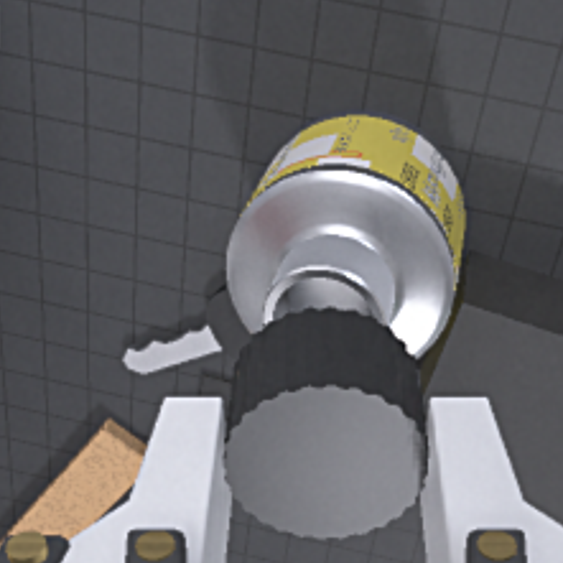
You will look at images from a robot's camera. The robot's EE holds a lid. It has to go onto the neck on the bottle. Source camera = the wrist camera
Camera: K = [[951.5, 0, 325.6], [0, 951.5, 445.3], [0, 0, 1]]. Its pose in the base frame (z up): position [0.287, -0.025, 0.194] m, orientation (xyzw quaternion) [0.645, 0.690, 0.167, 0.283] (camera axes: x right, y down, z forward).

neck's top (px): [323, 324]
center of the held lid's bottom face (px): [326, 385]
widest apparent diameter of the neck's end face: 122 px
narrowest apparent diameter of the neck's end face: 104 px
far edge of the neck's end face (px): [307, 372]
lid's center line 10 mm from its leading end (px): [326, 426]
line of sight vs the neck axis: 32°
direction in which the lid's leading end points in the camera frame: [0.00, -0.66, 0.75]
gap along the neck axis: 19.1 mm
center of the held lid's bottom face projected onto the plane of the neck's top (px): [344, 326]
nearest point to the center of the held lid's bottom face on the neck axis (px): [302, 383]
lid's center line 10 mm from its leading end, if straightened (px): [314, 421]

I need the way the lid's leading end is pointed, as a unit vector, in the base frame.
[-0.07, -0.17, -0.98]

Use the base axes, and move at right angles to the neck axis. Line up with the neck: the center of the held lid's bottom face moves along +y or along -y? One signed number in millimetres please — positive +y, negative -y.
-3.9

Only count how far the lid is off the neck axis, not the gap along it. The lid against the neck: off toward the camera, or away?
toward the camera

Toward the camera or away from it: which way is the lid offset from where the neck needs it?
Toward

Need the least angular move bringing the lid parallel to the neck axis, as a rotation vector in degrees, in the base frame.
[10, -4, 0]

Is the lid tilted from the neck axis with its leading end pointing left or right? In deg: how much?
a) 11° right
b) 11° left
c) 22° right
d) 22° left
b
